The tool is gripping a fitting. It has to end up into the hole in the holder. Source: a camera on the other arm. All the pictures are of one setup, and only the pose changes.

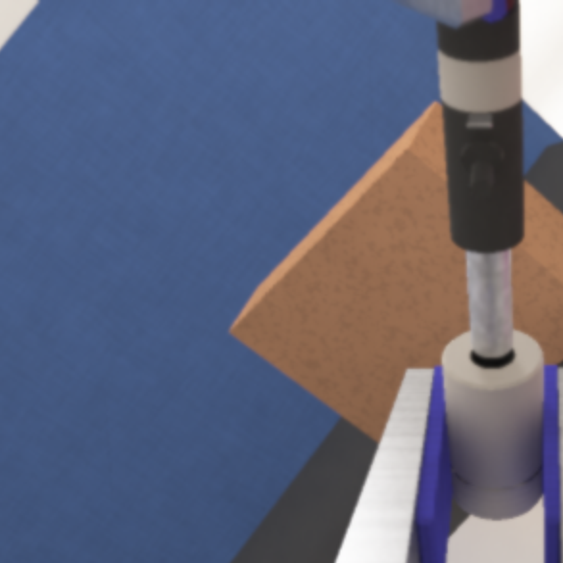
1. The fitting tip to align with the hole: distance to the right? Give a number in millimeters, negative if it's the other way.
0.0
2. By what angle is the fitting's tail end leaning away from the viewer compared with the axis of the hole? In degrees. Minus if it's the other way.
0.0
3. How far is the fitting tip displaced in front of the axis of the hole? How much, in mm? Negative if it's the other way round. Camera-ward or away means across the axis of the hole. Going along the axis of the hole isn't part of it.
0.0

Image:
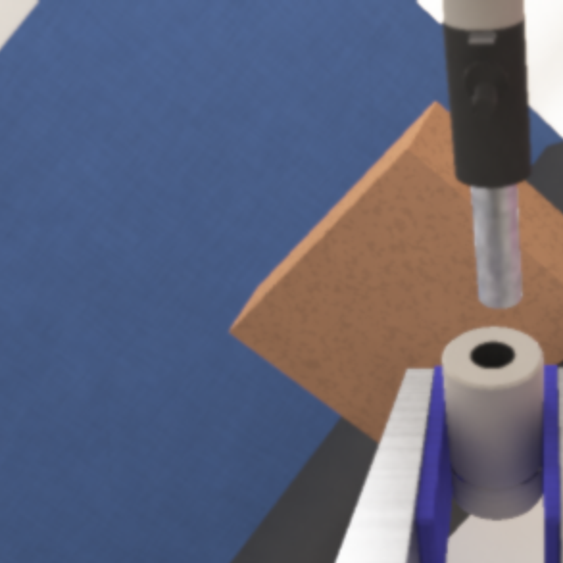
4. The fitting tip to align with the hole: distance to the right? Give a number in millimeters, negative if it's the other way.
-1.3
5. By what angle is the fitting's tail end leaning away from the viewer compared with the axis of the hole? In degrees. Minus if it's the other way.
4.5
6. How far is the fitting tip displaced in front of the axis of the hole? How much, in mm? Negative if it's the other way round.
0.4

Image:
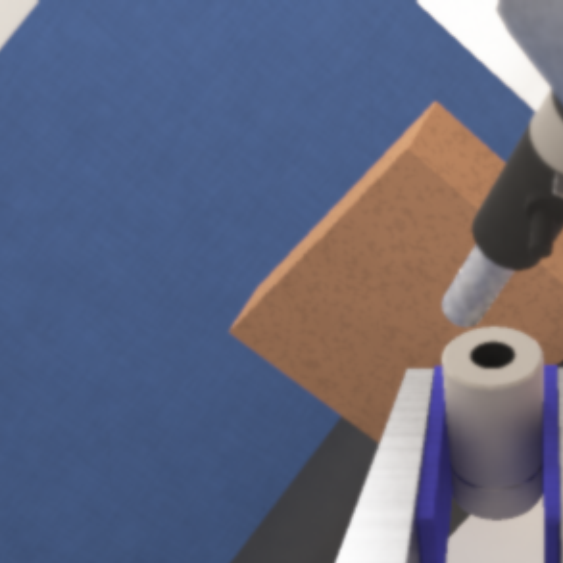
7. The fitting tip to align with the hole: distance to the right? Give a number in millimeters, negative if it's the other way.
3.5
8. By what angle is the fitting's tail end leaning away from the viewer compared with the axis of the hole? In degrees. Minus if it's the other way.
-24.5
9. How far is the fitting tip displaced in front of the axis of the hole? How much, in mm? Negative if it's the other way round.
0.6

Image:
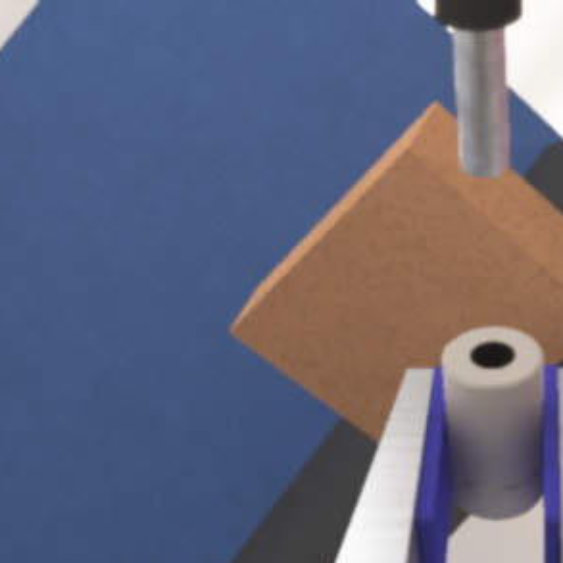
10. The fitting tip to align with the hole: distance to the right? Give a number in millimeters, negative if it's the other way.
0.0
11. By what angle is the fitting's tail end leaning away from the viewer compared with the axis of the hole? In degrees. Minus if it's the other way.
0.0
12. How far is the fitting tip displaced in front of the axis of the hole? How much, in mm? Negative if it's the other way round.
5.0

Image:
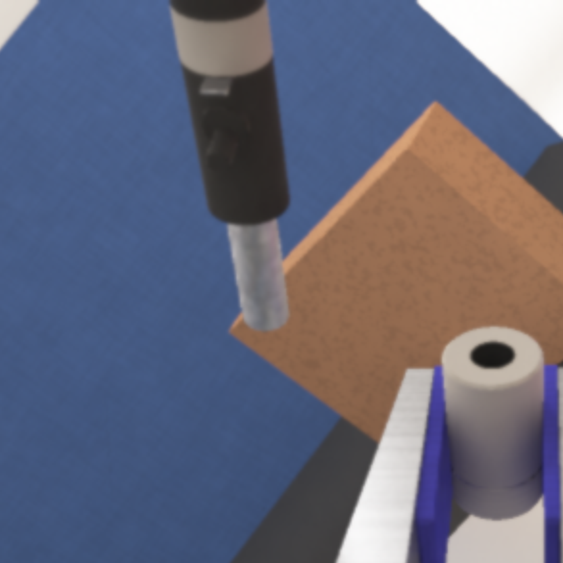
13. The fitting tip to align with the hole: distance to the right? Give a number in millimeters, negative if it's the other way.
26.5
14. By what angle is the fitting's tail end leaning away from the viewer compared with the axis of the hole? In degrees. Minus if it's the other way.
-5.9
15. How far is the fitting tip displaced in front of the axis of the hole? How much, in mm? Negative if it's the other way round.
0.8

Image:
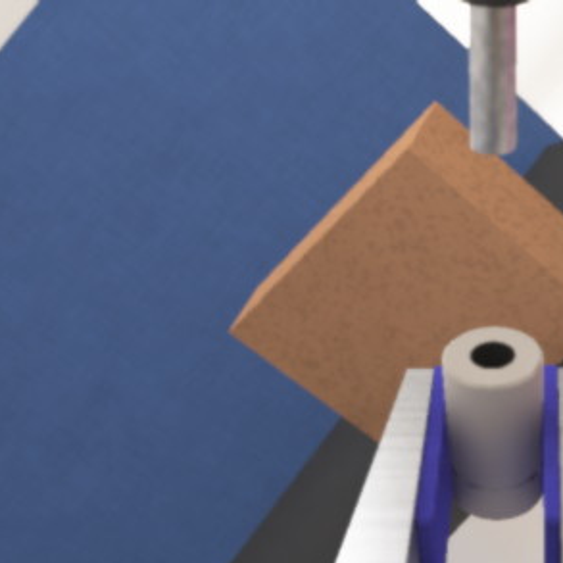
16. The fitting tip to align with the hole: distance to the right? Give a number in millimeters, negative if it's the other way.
-1.0
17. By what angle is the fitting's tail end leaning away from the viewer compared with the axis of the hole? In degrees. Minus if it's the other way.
8.0
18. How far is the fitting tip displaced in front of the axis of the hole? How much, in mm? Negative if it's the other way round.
-4.4
